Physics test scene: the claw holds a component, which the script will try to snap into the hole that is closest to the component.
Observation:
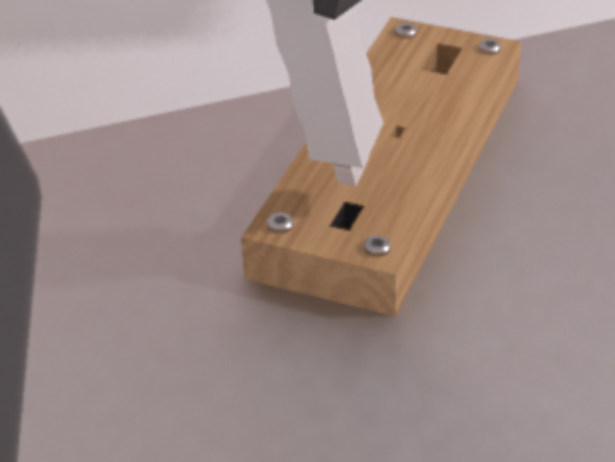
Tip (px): [354, 170]
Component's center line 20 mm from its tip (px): [335, 97]
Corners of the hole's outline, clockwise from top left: [344, 201], [365, 205], [349, 231], [328, 226]
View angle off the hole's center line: 51°
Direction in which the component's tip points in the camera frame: [0.16, 0.66, 0.73]
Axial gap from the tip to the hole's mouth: 8 mm
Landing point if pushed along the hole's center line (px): [354, 203]
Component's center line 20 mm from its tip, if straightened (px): [352, 81]
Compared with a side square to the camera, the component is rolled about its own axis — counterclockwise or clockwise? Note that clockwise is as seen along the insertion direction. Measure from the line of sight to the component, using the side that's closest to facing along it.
Clockwise
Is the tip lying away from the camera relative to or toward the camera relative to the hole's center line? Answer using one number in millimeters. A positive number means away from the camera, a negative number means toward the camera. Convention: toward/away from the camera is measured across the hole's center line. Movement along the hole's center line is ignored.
+4
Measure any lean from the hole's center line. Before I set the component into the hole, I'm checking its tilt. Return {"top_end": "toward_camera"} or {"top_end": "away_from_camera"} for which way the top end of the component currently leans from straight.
{"top_end": "toward_camera"}
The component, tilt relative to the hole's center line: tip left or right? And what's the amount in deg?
9° right
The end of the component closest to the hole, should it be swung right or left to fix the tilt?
It should be swung left.
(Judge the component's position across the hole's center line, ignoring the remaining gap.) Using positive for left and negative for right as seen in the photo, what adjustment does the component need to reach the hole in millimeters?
+1 mm
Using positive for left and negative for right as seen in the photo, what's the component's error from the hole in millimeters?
-1 mm
